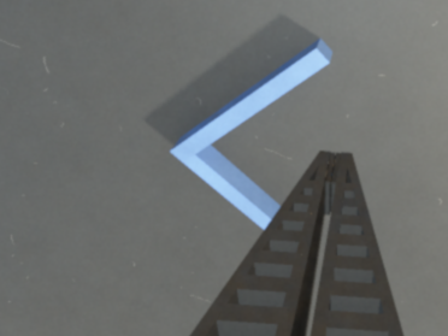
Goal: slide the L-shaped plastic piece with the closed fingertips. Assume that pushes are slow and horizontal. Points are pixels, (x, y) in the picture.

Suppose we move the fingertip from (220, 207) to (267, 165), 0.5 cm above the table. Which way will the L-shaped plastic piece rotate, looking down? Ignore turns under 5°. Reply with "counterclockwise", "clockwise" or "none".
counterclockwise
